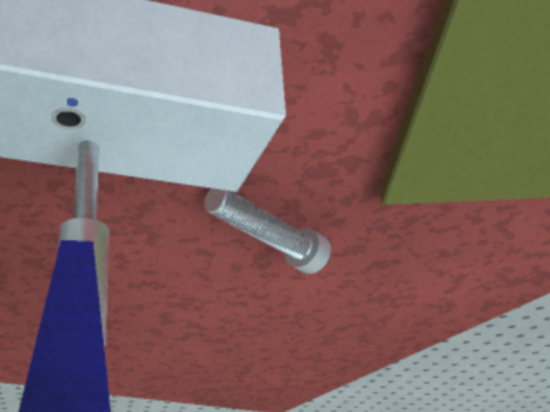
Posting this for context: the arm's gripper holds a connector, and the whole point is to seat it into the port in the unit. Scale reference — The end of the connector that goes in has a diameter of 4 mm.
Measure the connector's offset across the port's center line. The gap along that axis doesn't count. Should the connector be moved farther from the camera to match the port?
No

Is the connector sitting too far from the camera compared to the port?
Yes

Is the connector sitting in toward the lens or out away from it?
out

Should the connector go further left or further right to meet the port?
left

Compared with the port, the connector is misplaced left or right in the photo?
Right

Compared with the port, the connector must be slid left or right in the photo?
Left
